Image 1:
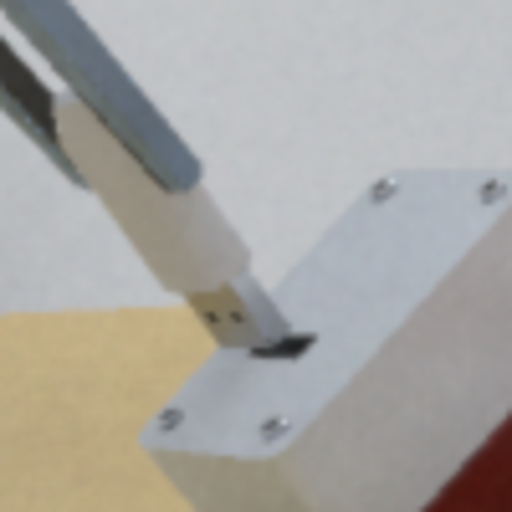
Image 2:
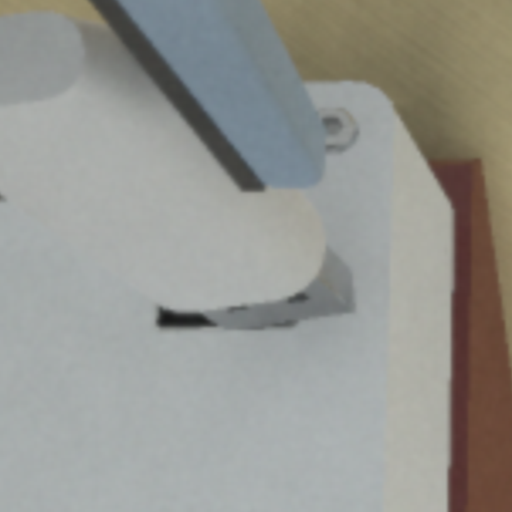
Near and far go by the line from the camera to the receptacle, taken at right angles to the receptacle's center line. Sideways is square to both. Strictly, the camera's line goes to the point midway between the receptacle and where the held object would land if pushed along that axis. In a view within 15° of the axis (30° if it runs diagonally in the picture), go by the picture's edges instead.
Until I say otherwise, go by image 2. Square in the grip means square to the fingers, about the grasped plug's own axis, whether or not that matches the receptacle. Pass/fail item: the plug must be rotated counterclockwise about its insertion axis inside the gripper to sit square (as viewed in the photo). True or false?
False

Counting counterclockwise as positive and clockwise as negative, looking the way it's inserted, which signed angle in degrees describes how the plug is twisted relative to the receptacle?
6°

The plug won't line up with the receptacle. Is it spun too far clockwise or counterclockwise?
It's spun 6° too far counterclockwise.

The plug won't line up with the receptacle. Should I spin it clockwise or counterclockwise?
Spin it 6° clockwise.

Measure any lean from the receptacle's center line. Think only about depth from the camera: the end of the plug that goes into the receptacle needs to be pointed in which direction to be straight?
Toward the camera

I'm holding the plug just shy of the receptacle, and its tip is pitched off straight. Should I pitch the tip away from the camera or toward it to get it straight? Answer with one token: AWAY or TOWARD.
TOWARD

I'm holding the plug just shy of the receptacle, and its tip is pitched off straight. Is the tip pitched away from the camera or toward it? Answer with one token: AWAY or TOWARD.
AWAY

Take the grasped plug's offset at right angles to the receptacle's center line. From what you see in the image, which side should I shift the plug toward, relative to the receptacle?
The left

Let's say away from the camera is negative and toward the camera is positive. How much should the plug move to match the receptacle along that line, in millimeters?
-4.2 mm

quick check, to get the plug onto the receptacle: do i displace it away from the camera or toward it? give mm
away from the camera, 4.2 mm

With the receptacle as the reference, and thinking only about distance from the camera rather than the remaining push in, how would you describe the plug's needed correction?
Further from the camera

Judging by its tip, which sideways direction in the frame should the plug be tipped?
Left

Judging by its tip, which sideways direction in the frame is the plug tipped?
Right
